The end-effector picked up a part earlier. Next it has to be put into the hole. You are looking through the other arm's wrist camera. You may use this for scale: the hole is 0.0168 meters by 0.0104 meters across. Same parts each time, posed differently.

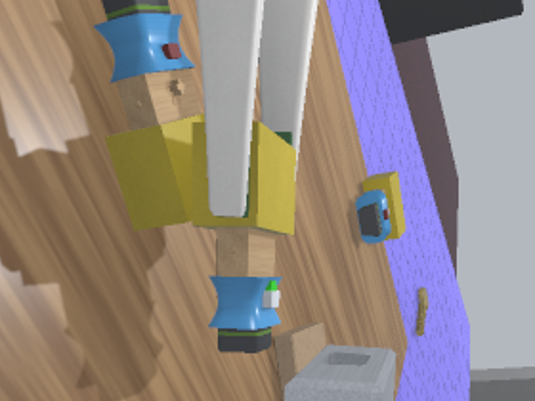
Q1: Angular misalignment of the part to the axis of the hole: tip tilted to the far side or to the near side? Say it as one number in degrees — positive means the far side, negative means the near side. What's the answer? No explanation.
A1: -3

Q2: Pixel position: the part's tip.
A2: (246, 349)

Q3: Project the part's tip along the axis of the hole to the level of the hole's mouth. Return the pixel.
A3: (246, 351)

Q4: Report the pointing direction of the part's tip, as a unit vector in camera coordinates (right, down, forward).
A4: [-0.03, 0.99, 0.12]

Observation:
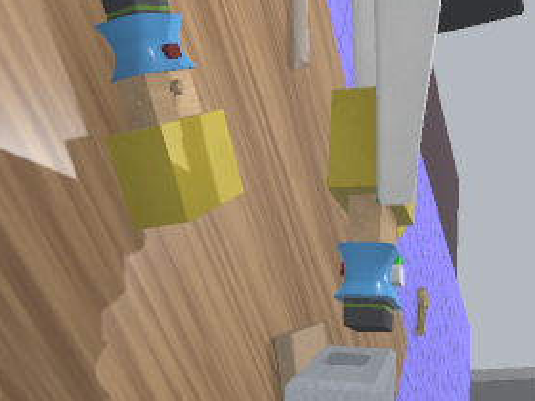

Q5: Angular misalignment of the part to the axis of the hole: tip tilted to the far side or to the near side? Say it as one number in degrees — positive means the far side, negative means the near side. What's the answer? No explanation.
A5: -14

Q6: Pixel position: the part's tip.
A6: (368, 328)

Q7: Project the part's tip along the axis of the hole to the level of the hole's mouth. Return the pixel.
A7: (367, 360)

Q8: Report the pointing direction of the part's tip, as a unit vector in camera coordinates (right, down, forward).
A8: [-0.05, 1.00, -0.07]

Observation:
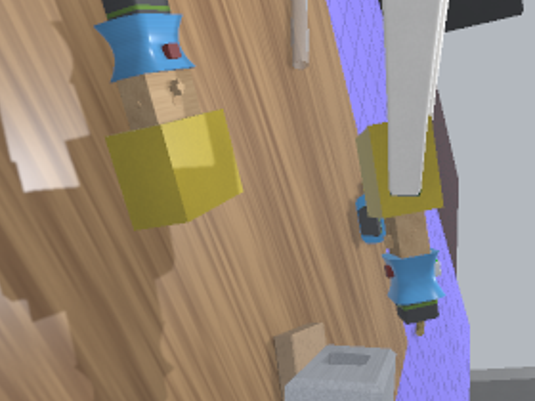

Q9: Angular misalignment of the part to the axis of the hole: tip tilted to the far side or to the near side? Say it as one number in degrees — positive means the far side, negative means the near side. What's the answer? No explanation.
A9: 4

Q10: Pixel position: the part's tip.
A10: (418, 316)

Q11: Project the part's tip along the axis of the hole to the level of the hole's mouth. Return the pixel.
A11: (416, 344)

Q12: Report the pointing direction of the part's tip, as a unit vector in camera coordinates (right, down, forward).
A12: [0.18, 0.96, 0.22]

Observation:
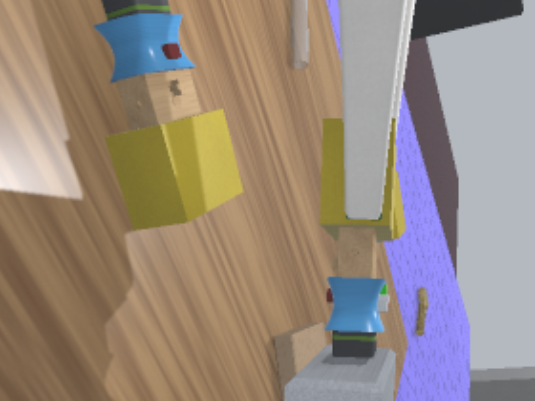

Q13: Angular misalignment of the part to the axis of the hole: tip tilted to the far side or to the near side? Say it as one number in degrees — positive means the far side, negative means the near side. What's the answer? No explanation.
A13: -6

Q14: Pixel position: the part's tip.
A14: (354, 355)

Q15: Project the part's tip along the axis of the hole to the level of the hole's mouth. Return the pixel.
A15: (354, 359)

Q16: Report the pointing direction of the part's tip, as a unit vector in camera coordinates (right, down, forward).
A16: [-0.04, 1.00, 0.07]

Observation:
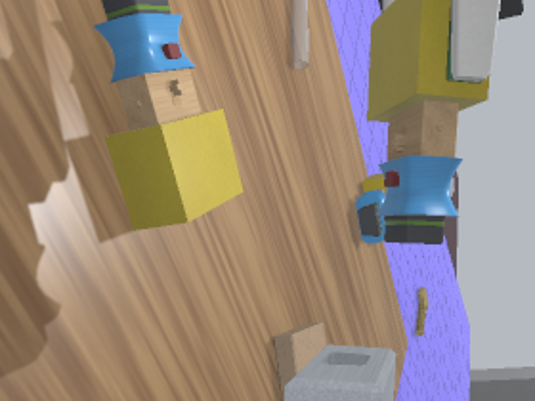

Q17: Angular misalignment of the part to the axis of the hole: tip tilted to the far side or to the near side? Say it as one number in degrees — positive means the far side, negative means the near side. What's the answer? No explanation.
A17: 0

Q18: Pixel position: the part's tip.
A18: (413, 243)

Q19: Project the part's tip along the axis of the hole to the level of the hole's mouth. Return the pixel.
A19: (406, 362)

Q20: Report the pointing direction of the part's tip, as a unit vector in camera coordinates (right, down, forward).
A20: [-0.03, 0.98, 0.17]

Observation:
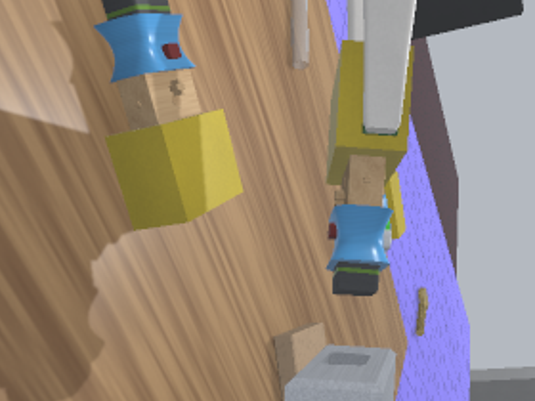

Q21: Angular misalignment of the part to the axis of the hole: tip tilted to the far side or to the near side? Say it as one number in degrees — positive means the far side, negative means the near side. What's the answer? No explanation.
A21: -9

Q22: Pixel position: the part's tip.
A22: (354, 293)

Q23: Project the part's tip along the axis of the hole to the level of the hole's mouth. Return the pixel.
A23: (351, 360)

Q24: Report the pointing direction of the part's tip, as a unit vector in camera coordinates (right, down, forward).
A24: [-0.06, 1.00, 0.01]
